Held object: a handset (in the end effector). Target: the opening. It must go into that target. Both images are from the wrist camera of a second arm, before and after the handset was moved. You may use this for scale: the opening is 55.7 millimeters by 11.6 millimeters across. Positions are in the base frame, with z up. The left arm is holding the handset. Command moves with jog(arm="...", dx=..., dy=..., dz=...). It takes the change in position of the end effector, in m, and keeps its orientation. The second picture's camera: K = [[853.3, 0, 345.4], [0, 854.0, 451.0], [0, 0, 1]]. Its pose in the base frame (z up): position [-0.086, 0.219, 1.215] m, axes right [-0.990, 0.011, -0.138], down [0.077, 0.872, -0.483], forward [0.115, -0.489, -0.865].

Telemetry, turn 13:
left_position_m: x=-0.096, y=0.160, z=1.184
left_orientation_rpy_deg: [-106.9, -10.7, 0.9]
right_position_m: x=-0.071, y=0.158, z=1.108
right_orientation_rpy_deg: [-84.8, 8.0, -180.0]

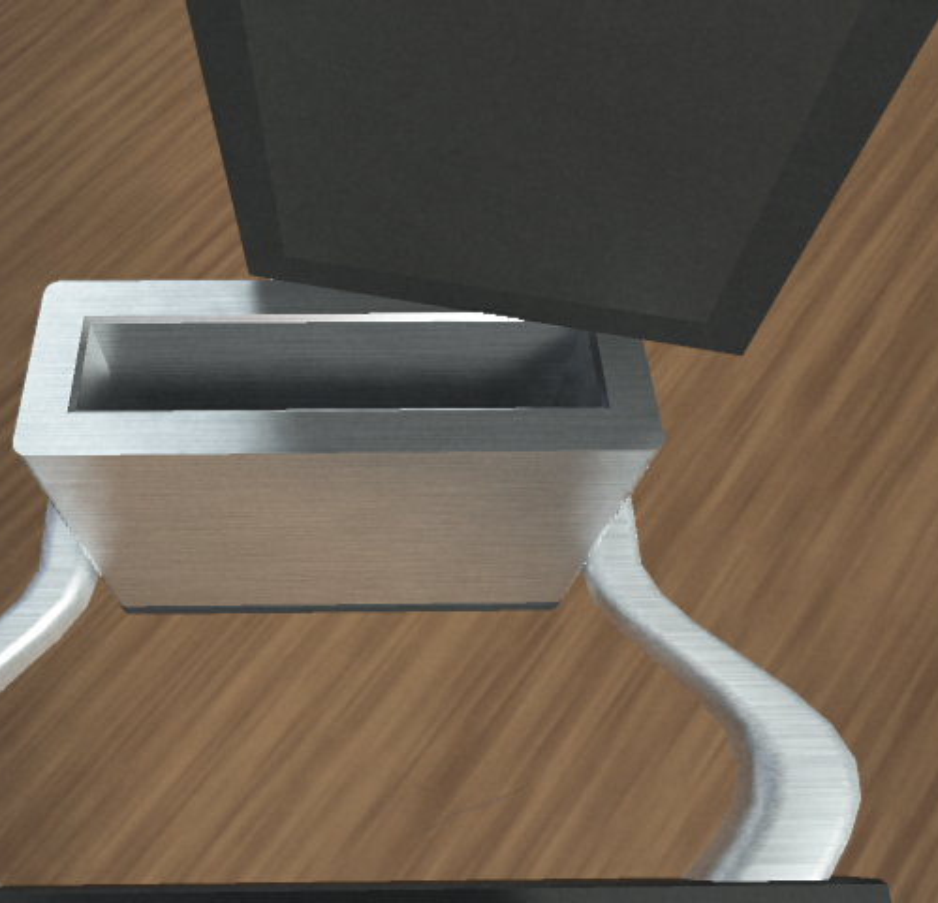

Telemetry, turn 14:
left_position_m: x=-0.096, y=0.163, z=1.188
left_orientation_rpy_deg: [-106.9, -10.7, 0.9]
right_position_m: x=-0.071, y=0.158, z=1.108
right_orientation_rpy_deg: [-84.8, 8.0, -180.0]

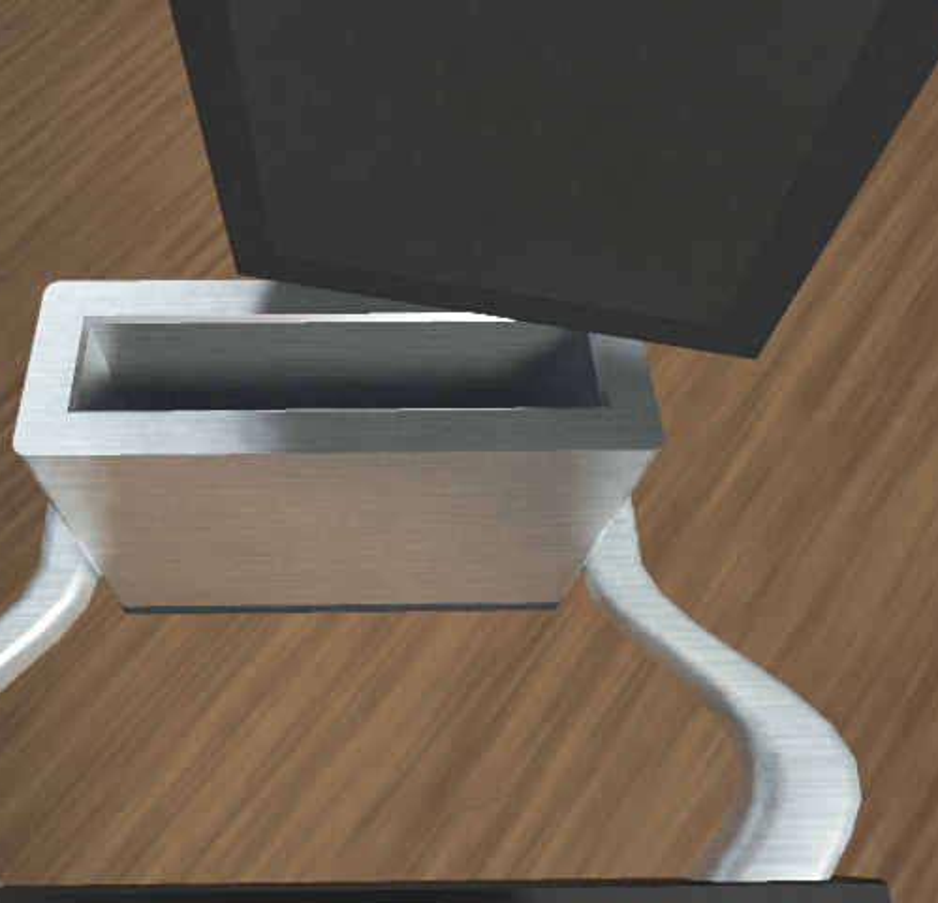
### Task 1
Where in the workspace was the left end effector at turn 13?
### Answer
x=-0.096, y=0.160, z=1.184
